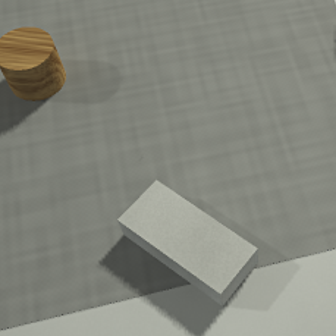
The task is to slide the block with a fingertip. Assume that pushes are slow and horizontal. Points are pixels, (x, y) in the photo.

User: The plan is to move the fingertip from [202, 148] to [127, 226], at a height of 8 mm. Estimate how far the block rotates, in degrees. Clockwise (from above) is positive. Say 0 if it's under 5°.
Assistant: -47
